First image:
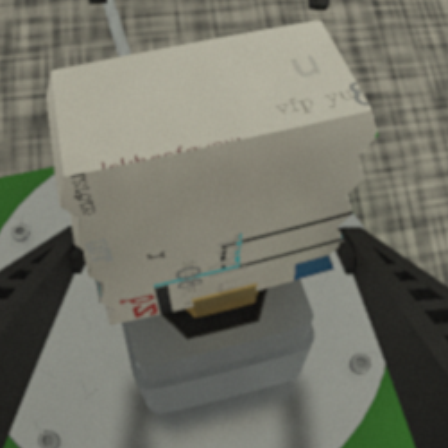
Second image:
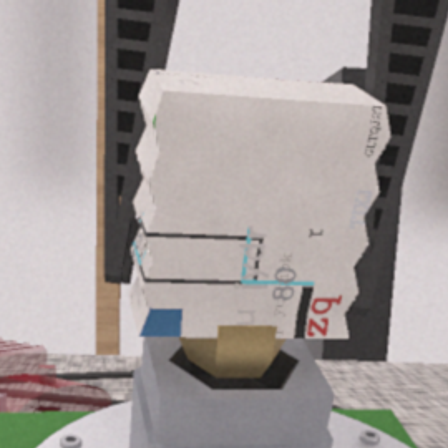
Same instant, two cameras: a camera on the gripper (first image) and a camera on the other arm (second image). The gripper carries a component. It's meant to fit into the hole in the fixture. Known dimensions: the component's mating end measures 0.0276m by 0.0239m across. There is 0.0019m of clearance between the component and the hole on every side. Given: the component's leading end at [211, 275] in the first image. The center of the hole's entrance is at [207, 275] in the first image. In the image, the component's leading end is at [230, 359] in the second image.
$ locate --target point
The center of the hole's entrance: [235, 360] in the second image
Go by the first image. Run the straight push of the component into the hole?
Yes. It's lined up and straight, so push it straight in.
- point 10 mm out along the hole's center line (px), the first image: [206, 256]
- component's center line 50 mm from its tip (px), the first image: [207, 149]
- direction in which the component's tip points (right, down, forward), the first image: [0.00, 0.66, 0.75]
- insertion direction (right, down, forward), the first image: [0.00, 0.66, 0.75]
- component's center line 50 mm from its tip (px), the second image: [256, 160]
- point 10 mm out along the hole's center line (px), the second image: [239, 324]
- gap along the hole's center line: 0.1 mm
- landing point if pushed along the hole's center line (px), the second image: [230, 359]
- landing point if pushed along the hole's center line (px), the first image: [211, 275]
